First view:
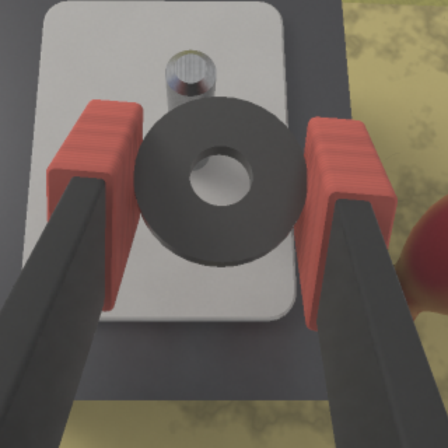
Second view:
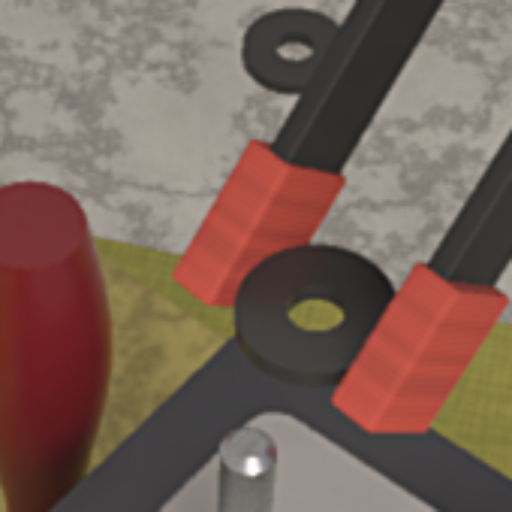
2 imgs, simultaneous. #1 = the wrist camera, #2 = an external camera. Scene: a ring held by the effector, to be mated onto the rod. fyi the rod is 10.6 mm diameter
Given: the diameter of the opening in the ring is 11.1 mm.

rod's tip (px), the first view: (190, 68)
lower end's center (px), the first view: (219, 183)
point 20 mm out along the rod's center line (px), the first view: (190, 16)
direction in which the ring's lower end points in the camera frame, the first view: [-0.03, 0.37, 0.93]
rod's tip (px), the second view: (249, 444)
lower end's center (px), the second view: (315, 323)
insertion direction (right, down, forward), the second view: [0.01, 0.51, 0.86]
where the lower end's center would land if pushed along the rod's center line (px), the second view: (313, 343)
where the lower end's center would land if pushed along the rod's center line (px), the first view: (218, 192)
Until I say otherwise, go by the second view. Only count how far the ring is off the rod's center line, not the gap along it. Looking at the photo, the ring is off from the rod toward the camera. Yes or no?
No
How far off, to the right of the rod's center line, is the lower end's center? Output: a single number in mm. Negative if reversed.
11
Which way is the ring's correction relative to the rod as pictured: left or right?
Left
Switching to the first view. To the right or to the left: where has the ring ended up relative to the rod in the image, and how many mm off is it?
To the right, 7 mm
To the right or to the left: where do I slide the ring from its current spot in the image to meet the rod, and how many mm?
To the left, 7 mm
